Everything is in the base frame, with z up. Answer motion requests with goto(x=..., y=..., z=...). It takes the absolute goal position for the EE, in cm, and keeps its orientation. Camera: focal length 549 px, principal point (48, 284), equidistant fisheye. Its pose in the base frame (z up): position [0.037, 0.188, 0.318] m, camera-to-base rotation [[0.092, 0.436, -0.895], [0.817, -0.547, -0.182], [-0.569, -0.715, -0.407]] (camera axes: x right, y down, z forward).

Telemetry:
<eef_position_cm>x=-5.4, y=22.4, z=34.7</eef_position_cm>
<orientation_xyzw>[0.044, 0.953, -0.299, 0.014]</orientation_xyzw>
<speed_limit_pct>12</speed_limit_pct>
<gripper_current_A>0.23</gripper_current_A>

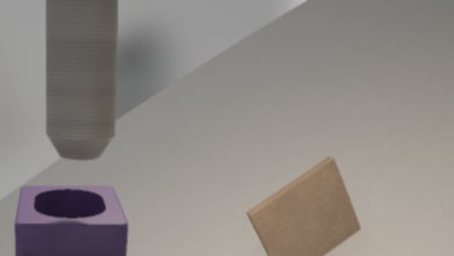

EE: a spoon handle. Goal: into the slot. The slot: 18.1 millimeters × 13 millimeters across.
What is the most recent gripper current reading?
0.23 A

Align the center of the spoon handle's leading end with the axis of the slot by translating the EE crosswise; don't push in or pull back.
goto(x=-5.9, y=22.3, z=34.8)

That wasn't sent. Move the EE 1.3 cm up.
goto(x=-5.4, y=22.4, z=36.0)
